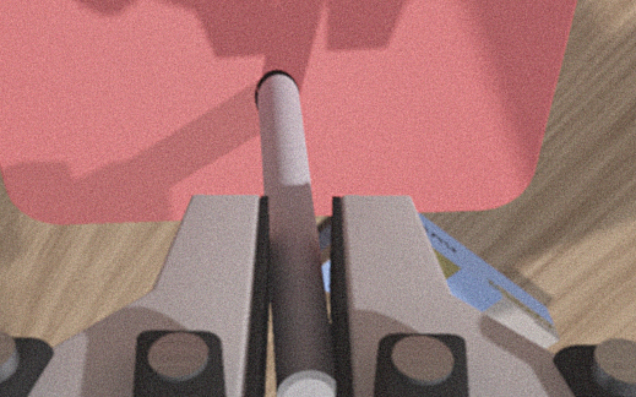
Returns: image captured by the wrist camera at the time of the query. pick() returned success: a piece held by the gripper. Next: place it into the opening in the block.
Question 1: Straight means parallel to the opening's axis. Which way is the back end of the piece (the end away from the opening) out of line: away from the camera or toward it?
Away from the camera
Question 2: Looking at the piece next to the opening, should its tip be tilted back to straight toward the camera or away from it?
Its tip should be tilted back away from the camera.
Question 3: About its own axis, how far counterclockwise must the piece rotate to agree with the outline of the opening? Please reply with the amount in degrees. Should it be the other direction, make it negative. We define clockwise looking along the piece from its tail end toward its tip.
0
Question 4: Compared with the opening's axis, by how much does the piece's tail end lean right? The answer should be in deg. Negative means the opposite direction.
1
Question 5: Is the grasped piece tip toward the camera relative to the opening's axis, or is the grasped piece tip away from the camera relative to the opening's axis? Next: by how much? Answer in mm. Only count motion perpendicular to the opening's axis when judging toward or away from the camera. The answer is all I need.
0.0 mm
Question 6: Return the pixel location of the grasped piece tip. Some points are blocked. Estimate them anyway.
(278, 97)
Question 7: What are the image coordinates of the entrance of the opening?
(276, 96)
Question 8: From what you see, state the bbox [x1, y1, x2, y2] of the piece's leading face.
[261, 76, 295, 118]
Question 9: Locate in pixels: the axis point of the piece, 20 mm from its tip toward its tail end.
(287, 187)
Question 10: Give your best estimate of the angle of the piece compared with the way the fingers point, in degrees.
7
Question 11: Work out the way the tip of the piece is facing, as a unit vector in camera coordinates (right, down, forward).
[-0.04, -0.67, 0.74]
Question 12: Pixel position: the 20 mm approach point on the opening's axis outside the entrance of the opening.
(282, 180)
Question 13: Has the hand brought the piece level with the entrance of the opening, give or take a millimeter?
Yes
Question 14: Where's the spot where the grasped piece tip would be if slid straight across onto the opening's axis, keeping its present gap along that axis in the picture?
(276, 97)
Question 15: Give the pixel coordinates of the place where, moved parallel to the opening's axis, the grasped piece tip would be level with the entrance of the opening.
(278, 96)
